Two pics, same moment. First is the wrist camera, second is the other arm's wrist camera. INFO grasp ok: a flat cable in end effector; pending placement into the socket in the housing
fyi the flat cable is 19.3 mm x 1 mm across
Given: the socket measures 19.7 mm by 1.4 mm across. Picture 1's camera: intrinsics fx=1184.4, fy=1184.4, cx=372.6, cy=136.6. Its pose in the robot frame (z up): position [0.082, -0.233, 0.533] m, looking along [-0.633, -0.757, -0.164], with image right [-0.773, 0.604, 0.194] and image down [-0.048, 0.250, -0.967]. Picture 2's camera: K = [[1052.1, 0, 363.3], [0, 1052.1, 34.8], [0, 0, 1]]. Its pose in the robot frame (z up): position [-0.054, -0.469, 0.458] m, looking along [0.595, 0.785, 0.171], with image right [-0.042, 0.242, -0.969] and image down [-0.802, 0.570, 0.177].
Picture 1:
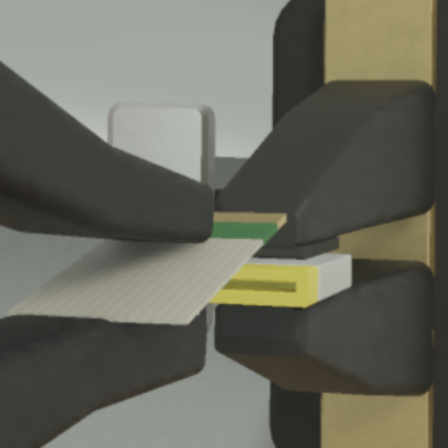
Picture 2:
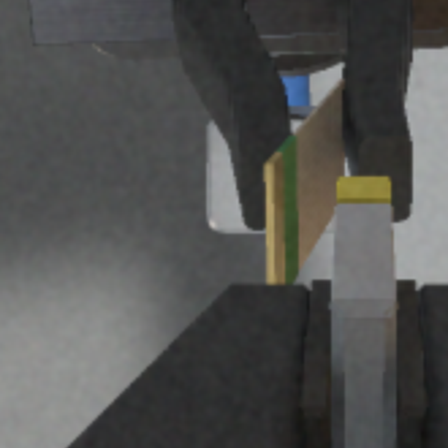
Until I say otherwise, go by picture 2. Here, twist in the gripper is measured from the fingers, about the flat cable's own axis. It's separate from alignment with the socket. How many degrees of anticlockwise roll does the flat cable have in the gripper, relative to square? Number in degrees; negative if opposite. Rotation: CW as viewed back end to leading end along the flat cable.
0.6

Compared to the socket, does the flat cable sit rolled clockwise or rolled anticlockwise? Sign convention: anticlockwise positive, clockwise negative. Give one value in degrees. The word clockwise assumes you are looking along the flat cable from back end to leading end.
0.0

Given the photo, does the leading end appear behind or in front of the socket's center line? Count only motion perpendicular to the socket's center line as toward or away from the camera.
Behind

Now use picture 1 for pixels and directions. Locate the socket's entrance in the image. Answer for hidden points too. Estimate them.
(229, 285)

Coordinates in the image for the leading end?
(213, 215)

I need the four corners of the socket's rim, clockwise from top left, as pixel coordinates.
(165, 277), (294, 283), (294, 292), (165, 287)

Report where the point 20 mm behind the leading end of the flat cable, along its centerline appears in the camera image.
(154, 267)

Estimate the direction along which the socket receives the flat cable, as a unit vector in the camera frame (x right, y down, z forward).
[0.25, 0.00, 0.97]

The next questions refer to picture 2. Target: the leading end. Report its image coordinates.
(270, 239)

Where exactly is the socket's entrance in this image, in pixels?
(363, 281)

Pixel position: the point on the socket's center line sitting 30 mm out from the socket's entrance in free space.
(363, 162)

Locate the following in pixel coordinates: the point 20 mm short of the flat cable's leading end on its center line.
(315, 177)

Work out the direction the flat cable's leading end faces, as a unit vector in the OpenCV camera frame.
[-0.23, 0.25, -0.94]

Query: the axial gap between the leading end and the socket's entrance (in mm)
17.6

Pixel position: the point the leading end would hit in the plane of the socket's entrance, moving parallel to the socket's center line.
(256, 320)

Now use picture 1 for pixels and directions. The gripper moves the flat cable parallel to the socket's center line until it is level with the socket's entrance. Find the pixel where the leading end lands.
(260, 207)
